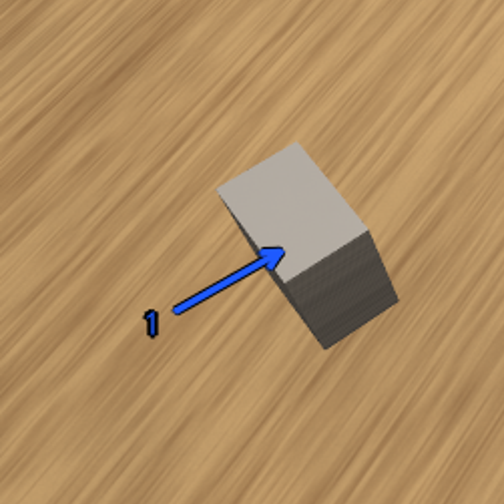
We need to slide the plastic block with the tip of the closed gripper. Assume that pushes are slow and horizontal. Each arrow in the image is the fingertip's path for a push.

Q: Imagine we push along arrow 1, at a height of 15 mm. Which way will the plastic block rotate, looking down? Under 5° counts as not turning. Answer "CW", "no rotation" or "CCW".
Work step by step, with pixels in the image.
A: The push goes from [176, 310] to [280, 251].
In the image, it goes mostly right.
The center of mass is at [311, 247]. Projected to the push's height, it's at [313, 252].
The push's line passes above the center of mass.
Pushing right, above the center of mass, turns it clockwise.
Answer: CW
